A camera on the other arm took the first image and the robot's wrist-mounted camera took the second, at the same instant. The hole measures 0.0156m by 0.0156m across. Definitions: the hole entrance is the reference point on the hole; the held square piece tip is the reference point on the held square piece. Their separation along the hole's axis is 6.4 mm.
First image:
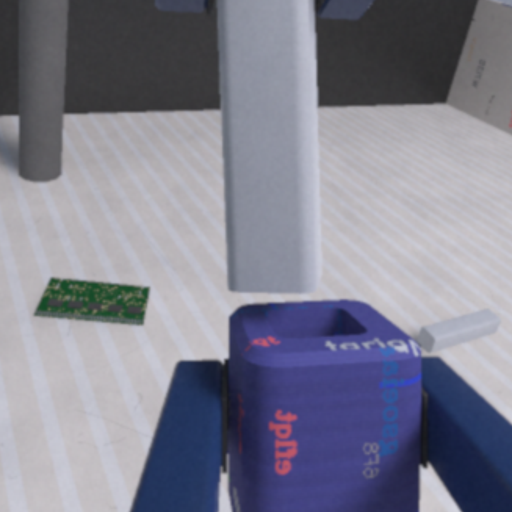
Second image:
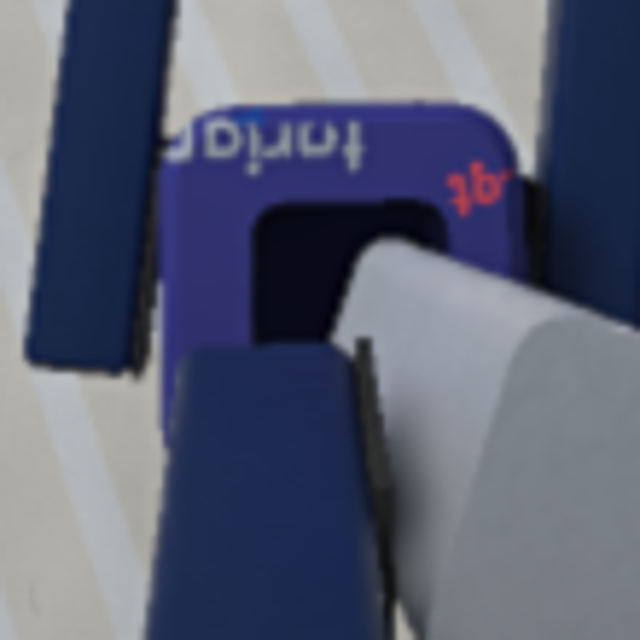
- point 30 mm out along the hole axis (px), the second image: (368, 351)
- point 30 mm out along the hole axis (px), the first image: (314, 148)
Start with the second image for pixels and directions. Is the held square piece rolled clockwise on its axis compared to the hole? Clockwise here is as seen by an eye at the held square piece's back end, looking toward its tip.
yes
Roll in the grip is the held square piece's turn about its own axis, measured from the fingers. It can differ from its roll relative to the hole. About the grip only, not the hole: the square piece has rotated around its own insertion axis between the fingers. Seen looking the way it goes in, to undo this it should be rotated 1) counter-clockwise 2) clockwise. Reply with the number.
1
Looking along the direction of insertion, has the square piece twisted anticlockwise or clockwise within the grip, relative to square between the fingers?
clockwise
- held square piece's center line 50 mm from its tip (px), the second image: (547, 465)
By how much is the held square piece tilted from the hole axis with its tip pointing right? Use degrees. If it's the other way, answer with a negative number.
-2
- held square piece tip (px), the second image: (433, 366)
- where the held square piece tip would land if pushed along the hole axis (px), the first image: (276, 316)
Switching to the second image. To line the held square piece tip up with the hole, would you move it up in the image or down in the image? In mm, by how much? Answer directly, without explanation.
up, 4 mm
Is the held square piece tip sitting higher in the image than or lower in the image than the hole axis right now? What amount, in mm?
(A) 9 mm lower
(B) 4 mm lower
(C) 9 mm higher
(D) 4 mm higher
B
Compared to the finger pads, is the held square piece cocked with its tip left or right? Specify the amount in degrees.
left, 2°
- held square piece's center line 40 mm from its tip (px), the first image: (269, 55)
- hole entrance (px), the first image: (313, 321)
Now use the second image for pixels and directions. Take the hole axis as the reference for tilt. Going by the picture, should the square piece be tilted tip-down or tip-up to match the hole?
tip-up
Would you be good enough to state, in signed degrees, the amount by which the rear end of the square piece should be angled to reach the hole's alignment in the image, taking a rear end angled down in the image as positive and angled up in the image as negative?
+2°
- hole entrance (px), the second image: (351, 304)
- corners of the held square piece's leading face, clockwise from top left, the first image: (244, 268), (323, 270), (315, 294), (224, 292)
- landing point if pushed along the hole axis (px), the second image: (426, 356)
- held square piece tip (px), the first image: (276, 280)
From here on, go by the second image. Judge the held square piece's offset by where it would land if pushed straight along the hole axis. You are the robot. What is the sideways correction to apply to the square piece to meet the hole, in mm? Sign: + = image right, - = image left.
-6 mm
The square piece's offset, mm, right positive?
6 mm
